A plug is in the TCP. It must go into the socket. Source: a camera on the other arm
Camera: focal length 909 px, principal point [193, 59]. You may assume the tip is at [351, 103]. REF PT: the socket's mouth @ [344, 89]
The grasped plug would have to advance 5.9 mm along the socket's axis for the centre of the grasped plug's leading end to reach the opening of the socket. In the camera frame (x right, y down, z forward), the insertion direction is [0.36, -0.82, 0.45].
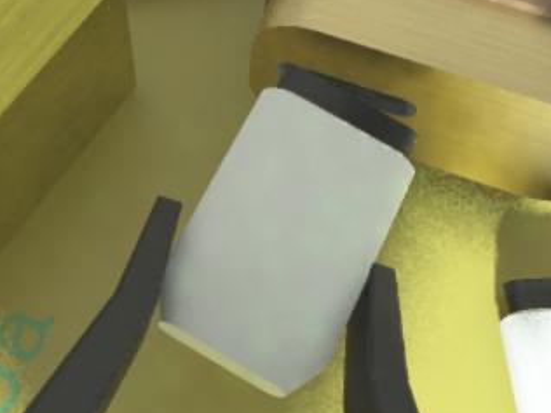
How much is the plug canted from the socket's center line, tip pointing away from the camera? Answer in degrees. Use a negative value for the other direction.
0
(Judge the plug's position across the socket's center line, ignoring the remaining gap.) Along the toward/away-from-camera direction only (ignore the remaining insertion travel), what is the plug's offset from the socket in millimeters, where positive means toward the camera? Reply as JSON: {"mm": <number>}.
{"mm": 7}
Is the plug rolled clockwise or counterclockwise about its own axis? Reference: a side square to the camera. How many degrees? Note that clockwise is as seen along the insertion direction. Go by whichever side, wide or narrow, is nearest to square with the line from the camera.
Clockwise, 5°
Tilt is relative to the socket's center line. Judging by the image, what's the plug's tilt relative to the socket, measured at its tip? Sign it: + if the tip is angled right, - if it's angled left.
8°
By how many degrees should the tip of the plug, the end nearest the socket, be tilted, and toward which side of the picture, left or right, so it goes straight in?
8° to the left
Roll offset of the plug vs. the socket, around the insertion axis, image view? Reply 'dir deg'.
cw 10
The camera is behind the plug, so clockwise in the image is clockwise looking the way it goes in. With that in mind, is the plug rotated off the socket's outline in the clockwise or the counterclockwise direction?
It's rotated off in the clockwise direction.
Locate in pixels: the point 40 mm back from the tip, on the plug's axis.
[242, 317]
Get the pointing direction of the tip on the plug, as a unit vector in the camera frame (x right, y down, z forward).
[0.48, -0.77, 0.43]
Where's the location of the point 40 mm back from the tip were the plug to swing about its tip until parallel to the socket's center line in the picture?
[275, 332]
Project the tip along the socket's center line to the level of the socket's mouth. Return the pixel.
[360, 74]
